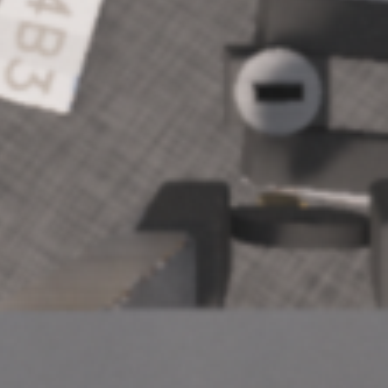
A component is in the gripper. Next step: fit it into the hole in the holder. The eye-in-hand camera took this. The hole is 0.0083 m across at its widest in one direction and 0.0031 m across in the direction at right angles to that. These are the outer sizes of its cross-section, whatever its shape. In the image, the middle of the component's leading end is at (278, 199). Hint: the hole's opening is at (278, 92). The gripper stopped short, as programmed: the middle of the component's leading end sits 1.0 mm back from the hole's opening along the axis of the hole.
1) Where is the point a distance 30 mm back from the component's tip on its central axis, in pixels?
(301, 228)

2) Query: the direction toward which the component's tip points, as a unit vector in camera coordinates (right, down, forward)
[-0.11, -0.17, 0.98]

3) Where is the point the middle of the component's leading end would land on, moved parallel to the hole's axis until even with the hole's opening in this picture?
(278, 198)

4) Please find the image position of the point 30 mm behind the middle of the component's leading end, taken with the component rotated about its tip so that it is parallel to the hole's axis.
(280, 228)

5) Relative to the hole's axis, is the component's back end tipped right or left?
Right

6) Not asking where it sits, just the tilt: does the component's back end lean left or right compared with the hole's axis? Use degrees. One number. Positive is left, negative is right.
-6

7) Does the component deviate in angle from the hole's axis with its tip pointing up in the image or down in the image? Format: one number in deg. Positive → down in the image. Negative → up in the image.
0

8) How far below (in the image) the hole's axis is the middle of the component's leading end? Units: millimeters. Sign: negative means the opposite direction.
17

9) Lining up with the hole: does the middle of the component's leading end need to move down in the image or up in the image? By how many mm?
Up, 17 mm

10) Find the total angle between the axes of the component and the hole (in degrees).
6 degrees
